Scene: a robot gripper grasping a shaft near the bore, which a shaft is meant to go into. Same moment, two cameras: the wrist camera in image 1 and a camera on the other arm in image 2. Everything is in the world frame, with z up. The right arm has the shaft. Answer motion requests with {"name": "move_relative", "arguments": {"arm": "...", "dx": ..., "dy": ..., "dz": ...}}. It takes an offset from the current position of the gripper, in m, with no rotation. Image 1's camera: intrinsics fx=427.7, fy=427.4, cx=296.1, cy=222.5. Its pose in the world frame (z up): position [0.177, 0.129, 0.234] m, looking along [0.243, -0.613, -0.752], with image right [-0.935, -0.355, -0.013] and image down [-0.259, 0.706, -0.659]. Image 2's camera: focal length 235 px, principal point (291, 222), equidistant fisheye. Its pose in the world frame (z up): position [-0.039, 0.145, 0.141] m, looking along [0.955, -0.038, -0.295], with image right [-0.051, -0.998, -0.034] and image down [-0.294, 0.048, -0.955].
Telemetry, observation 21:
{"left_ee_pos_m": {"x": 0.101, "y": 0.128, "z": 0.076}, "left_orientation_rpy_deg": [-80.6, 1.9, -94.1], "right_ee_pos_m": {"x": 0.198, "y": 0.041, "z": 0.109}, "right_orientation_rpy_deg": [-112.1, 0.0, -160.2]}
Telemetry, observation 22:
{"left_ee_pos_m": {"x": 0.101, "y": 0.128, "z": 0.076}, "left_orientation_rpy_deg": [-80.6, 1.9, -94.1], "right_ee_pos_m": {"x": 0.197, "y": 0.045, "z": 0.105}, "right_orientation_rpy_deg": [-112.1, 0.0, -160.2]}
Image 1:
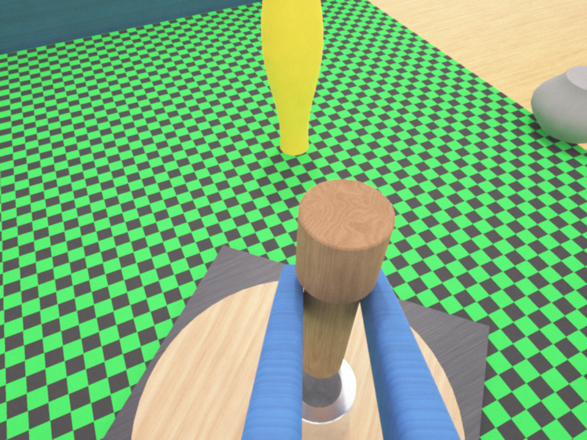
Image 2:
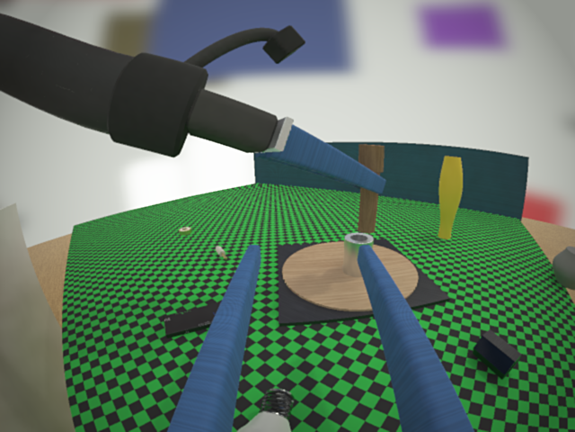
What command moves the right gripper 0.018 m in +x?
{"name": "move_relative", "arguments": {"arm": "right", "dx": 0.018, "dy": 0.000, "dz": 0.000}}

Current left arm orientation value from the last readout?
[-80.6, 1.9, -94.1]

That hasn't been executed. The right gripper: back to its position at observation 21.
{"name": "move_relative", "arguments": {"arm": "right", "dx": 0.001, "dy": -0.004, "dz": 0.004}}
